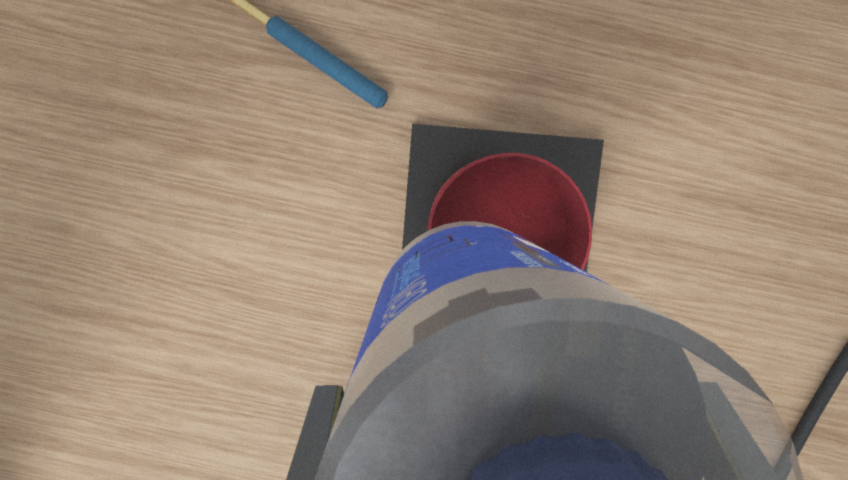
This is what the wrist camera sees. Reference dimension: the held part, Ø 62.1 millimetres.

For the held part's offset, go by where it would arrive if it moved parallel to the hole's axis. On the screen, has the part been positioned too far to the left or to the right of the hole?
It has been positioned too far to the left.

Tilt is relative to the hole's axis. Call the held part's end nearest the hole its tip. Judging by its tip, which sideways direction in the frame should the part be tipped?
Right

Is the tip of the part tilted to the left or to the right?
The tip is tilted to the left.

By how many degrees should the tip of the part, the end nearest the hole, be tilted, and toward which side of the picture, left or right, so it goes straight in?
2° to the right

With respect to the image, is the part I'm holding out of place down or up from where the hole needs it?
down
